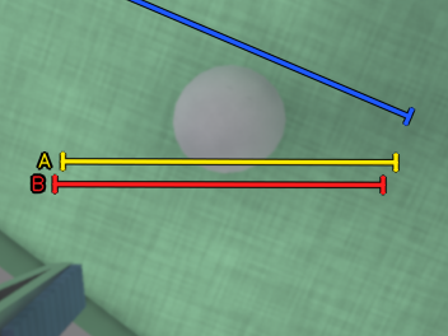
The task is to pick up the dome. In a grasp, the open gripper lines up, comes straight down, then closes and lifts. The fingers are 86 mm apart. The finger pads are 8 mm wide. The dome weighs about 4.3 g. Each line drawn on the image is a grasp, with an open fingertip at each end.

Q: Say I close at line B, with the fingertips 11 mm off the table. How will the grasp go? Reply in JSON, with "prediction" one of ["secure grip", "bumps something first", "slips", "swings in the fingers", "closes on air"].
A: {"prediction": "closes on air"}
